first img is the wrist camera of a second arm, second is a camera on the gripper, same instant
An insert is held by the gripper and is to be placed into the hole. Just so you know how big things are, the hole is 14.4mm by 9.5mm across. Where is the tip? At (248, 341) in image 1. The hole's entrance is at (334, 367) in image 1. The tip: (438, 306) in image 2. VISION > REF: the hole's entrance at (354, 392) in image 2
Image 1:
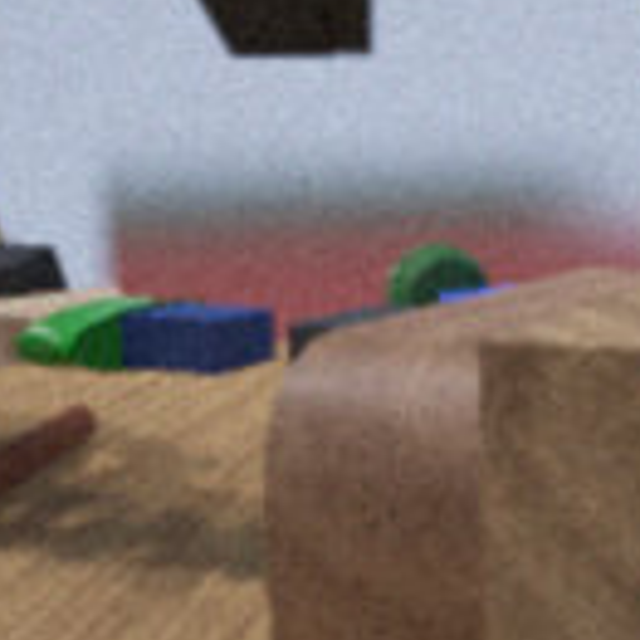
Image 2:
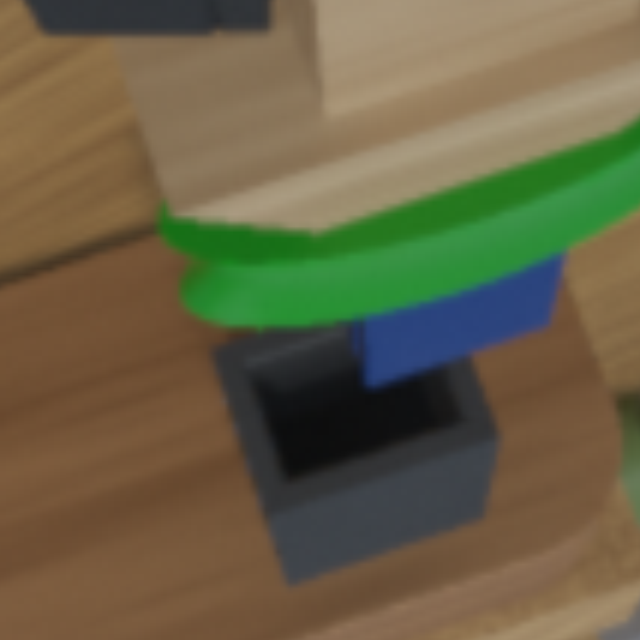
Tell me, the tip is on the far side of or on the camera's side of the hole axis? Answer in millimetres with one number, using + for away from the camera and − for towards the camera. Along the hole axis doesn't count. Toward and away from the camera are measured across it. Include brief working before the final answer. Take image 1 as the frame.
Image 1: tip at (248, 341), hole at (334, 367)
Image 2: tip at (438, 306), hole at (354, 392)
Let g be the gap along the axis, d the offset away from image 1's camera, and s the offset downward in image 1
s ≈ -2.7 mm
In image 1 it looks 12.5 mm out along the axis: 0.81 g - 0.58 d - 0.01 s = 12.5
In image 2 it looks 6.1 mm across the axis (right is positive): 0.89 d - 0.45 s = 6.1
Solving: g = 19.3 mm, d = 5.5 mm
=> 5.5
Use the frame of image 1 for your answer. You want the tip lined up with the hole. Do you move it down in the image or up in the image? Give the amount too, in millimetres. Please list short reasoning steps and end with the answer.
Tip at (248, 341), hole at (334, 367)
Gap along the axis ≈ 19.2 mm
Pushed straight in, it lands at (359, 348)
Its miss has a component of 20.4 px up in the image
Scale that way ≈ 7.56 px/mm
Offset = 20.4 / 7.56 = 2.7 mm
=> down, 2.7 mm
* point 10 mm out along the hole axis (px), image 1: (273, 362)
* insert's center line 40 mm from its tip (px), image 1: (50, 328)
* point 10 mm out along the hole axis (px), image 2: (351, 353)
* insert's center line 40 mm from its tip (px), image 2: (456, 39)
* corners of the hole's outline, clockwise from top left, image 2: (246, 366), (421, 306), (463, 418), (285, 480)
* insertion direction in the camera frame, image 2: [-0.01, 0.25, 0.97]
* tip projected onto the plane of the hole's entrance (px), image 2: (433, 385)
